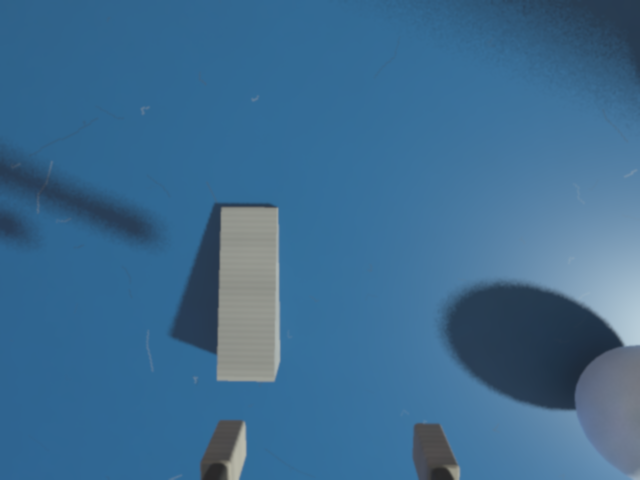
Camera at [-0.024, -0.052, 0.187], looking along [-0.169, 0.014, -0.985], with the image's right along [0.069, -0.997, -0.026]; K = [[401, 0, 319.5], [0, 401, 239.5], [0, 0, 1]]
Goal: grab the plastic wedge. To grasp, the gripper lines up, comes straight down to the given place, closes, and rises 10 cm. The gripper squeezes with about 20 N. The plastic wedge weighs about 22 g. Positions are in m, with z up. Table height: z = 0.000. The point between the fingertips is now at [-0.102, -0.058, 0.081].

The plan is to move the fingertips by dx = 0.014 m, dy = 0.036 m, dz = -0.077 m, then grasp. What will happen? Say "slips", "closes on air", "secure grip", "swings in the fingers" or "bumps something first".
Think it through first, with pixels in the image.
Open fingertips: [206, 301] and [308, 302]
Their height above the table: 0.004 m
Way in: clear.
The fingers overlap it by 0.011 m from their tips.
Width at the pads: 0.025 m
Once gripped, the pads press on it head-on.
Weight: about 22 g
Center of mass: [250, 309], 0.003 m horizontally from the middle of where it's gripped
The pads can hold that.
Answer: secure grip

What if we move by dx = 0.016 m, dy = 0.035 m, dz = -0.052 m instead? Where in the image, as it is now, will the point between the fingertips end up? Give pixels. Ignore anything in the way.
[247, 316]

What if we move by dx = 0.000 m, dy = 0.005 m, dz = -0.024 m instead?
[313, 392]
